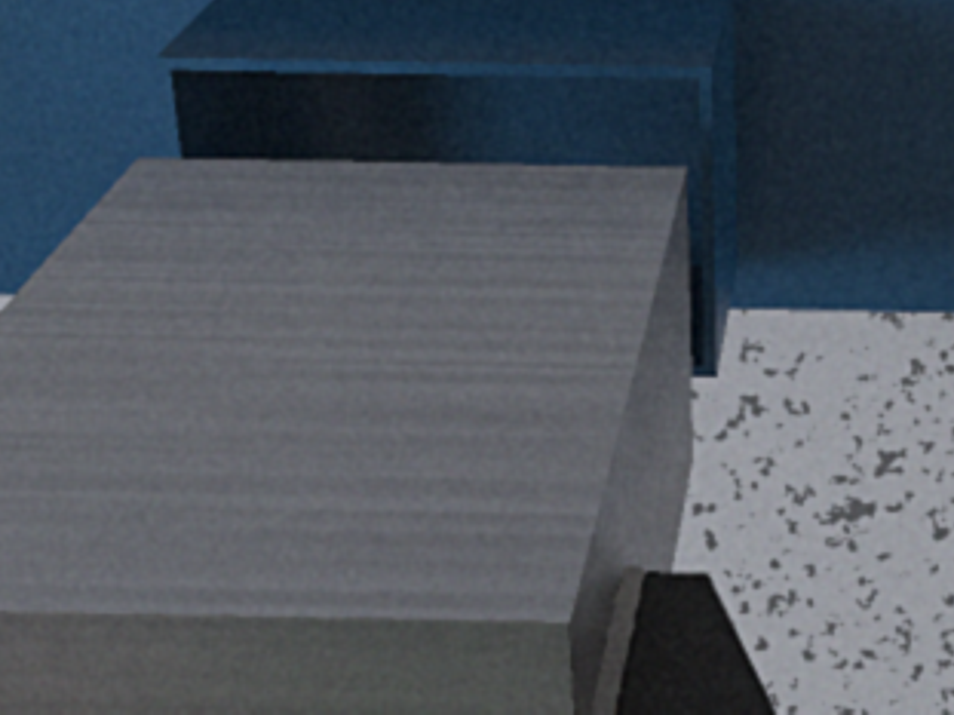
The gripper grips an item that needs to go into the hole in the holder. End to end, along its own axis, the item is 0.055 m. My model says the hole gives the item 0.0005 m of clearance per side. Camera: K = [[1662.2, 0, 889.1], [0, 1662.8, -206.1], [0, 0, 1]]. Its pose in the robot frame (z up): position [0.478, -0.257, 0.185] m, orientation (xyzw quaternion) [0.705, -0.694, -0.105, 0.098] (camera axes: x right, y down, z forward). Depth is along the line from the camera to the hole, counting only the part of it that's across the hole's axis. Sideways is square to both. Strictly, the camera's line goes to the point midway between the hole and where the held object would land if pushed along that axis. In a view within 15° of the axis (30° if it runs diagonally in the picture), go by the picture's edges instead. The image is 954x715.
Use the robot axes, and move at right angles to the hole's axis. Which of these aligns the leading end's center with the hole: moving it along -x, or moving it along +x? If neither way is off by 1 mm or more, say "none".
+x

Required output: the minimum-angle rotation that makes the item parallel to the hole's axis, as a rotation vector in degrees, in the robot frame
[0, 0, 0]

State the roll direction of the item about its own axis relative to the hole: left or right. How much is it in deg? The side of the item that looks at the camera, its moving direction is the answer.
0 degrees

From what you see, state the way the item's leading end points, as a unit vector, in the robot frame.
[0.00, 0.00, -1.00]

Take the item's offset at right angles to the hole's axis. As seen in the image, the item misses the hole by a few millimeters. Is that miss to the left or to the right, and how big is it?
To the right, 2 mm

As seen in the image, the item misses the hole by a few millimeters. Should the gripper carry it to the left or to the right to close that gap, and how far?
To the left, 2 mm

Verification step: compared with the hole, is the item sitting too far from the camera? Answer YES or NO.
YES

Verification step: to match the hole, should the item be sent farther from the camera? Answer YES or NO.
NO

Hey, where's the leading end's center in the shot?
(423, 311)

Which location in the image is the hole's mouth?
(444, 222)

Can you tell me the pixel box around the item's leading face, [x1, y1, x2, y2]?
[138, 157, 693, 457]

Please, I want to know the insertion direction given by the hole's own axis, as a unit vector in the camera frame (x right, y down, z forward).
[0.01, -0.28, 0.96]

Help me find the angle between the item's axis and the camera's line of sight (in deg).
37 degrees

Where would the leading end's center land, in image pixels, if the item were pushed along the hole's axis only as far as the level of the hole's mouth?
(451, 253)
